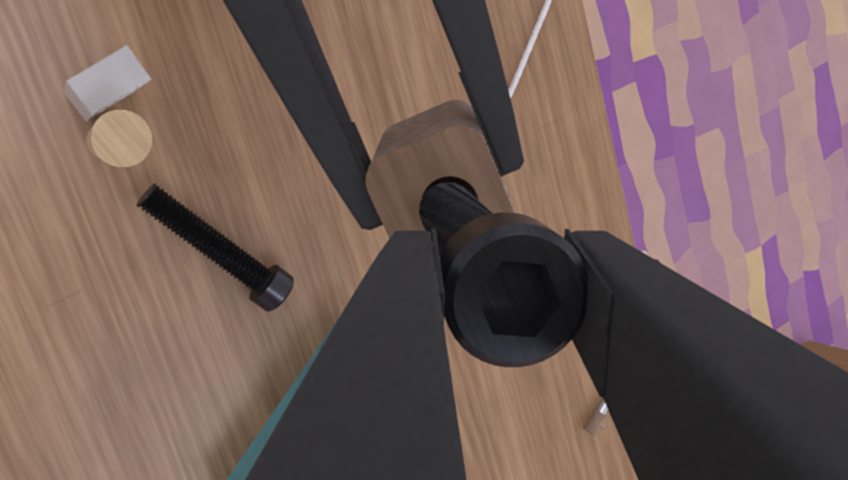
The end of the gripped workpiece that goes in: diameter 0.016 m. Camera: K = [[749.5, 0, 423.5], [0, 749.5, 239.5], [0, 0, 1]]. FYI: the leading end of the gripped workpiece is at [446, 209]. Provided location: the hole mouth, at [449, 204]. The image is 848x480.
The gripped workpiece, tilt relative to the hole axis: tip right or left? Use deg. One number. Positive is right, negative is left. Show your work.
Tip at [446, 209]
50 mm back along its center line: [475, 246]
If it were straight, that would be at [448, 270]
The difference has a component of 28.7 px right
At about 4.58 px/mm, that's 28.7 / 4.58 = 6.3 mm
Its tail end leans asin(6.3 / 50) = 7° that way, so its tip points left
So: -7

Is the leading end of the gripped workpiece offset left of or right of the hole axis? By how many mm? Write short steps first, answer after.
Tip at [446, 209], hole at [449, 204]
Gap along the axis ≈ 2.4 mm
Pushed straight in, it lands at [445, 207]
Its miss has a component of 4.0 px left
Scale that way ≈ 3.5 px/mm
Offset = 4.0 / 3.5 = 1.1 mm
So: 1.1 mm left

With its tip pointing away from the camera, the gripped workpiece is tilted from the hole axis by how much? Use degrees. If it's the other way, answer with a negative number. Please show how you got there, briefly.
Tip at [446, 209]
50 mm back along its center line: [475, 246]
If it were straight, that would be at [448, 270]
The difference has a component of 22.0 px closer to the camera
At about 4.32 px/mm, that's 22.0 / 4.32 = 5.1 mm
Its tail end leans asin(5.1 / 50) = 6° that way, so its tip points farther from the camera
So: +6

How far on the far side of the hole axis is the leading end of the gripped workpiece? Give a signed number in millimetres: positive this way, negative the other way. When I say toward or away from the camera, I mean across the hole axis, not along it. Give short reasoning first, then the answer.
Tip at [446, 209], hole at [449, 204]
Gap along the axis ≈ 2.4 mm
Pushed straight in, it lands at [445, 207]
Its miss has a component of 2.5 px farther from the camera
Scale that way ≈ 3.38 px/mm
Offset = 2.5 / 3.38 = 0.7 mm
So: +0.7

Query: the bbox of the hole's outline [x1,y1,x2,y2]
[420, 176, 478, 232]

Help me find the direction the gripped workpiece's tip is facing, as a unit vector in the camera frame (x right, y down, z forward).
[-0.10, -0.20, 0.97]

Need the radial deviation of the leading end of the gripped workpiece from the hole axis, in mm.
1.4
